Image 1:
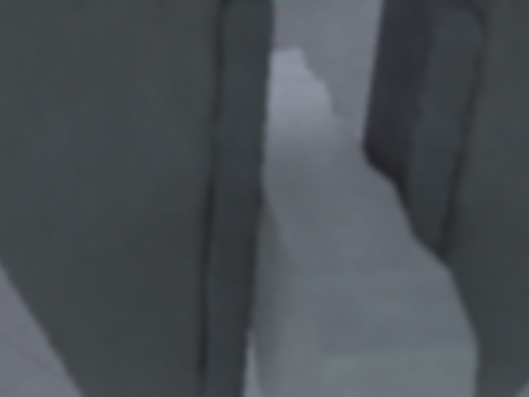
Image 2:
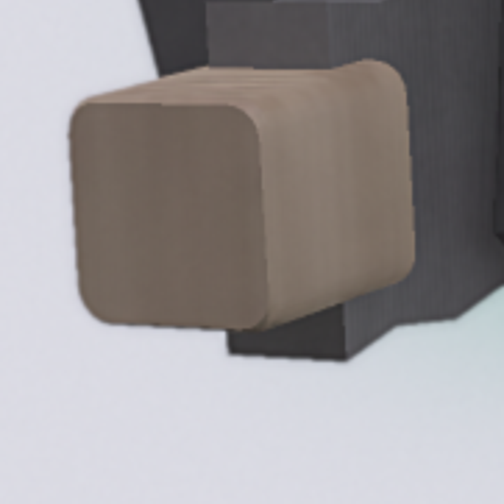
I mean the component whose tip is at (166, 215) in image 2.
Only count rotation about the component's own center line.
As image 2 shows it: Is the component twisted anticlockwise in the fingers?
no

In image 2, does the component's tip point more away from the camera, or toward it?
toward

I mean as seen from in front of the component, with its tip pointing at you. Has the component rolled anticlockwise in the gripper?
no

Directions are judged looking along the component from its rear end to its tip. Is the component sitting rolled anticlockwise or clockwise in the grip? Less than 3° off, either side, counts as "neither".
anticlockwise
